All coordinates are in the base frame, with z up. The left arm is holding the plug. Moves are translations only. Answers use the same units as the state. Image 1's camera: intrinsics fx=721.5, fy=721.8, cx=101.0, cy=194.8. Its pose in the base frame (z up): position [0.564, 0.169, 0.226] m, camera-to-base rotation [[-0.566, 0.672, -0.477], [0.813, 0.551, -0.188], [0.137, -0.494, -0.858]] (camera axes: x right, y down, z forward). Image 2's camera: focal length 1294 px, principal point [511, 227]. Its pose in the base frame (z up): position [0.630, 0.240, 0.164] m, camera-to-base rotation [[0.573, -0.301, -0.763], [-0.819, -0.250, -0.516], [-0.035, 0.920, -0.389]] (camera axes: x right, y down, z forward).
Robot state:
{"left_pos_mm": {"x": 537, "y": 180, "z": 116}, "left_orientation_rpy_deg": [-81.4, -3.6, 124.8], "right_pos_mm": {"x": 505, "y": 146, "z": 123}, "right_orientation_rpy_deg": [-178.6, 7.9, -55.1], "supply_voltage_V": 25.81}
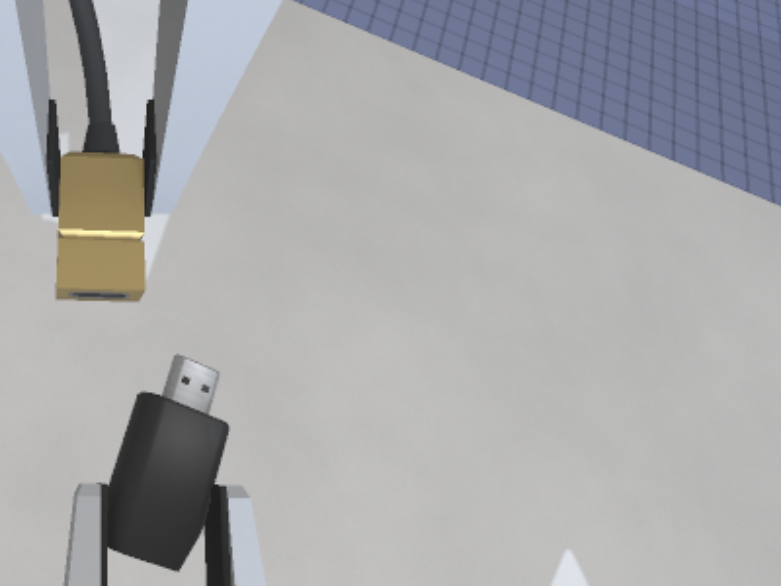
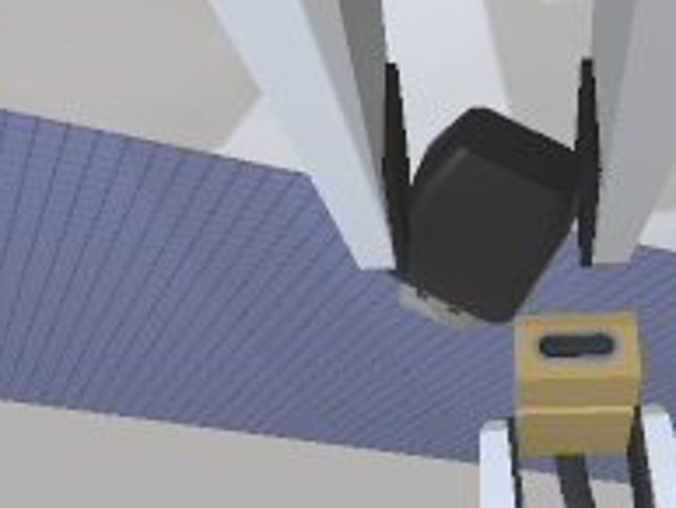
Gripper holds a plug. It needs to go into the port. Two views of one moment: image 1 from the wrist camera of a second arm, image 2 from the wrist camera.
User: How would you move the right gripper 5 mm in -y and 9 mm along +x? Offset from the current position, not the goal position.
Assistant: {"x": 9, "y": -5, "z": 0}
